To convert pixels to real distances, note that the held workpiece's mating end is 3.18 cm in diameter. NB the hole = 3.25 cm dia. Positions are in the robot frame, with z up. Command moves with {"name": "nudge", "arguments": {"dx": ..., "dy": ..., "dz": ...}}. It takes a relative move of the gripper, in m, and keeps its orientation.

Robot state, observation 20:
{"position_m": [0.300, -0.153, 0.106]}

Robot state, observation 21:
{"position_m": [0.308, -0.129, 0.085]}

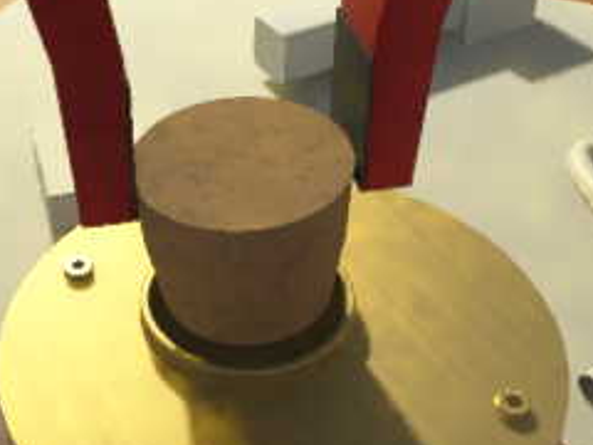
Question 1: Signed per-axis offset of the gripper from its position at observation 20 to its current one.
[0.008, 0.024, -0.021]

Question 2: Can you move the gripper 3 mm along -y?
{"name": "nudge", "arguments": {"dx": 0.000, "dy": -0.003, "dz": 0.000}}

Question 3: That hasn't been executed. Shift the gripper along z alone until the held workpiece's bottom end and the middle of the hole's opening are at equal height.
{"name": "nudge", "arguments": {"dx": 0.000, "dy": 0.000, "dz": -0.002}}
